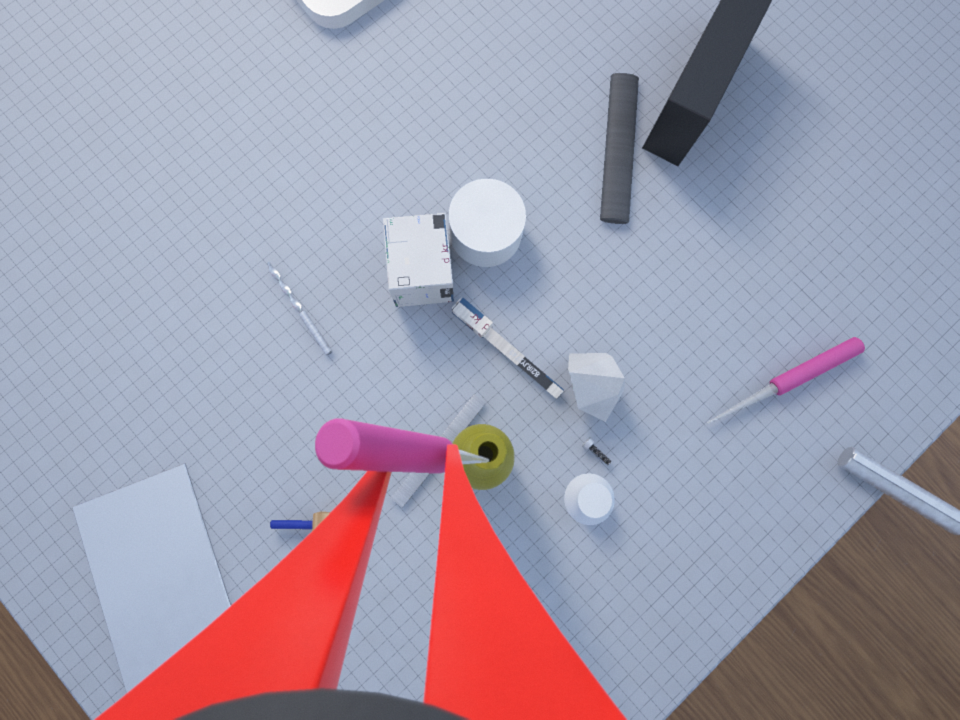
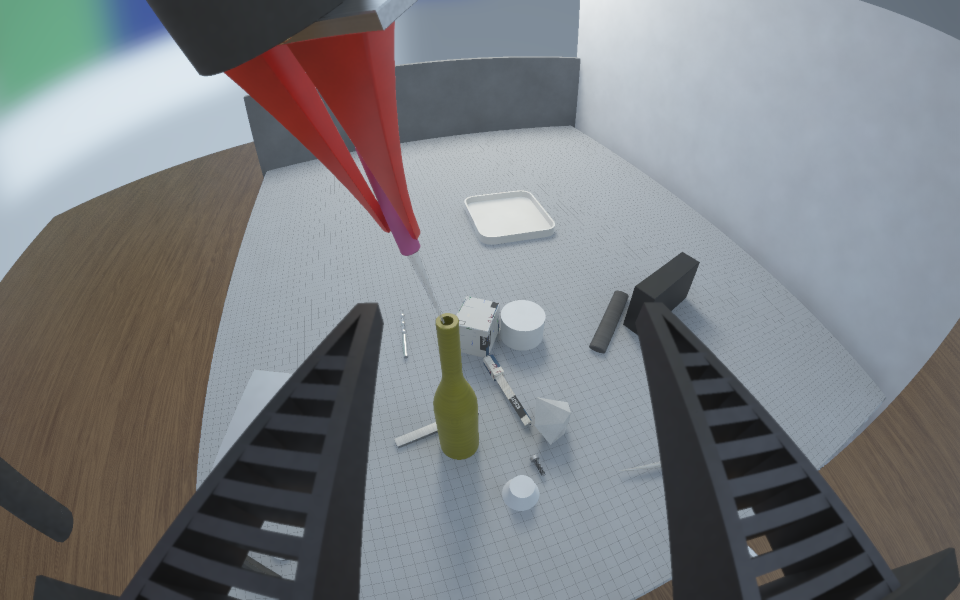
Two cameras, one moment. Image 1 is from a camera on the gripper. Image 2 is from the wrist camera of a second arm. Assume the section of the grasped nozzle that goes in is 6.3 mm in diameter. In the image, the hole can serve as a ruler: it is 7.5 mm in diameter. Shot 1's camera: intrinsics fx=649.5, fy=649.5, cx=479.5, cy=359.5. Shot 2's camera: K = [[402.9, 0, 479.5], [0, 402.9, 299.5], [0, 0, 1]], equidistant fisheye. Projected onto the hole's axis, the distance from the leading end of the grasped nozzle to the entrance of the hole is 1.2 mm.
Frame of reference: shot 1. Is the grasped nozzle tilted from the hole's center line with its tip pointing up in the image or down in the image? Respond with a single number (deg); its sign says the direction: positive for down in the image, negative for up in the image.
1.0
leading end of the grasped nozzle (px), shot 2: (443, 322)
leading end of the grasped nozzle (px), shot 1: (487, 460)
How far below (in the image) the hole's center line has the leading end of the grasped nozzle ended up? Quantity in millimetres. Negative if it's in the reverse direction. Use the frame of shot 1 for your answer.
3.2
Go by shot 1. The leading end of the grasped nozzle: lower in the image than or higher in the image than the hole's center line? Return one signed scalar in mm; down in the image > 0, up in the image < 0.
3.2
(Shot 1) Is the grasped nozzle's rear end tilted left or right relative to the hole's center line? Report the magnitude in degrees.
left, 19.3°
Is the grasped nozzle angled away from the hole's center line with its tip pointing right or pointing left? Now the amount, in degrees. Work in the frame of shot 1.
right, 19.3°
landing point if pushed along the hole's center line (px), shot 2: (443, 324)
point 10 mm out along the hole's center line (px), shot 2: (445, 307)
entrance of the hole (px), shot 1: (488, 451)
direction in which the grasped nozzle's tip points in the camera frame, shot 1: [0.31, 0.18, 0.93]
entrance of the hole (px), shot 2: (447, 320)
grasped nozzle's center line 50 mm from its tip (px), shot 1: (434, 454)
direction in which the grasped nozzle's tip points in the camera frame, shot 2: [0.30, 0.80, 0.52]
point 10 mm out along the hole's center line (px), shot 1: (489, 450)
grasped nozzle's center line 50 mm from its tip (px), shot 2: (408, 244)
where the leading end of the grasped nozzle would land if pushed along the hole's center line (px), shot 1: (487, 460)
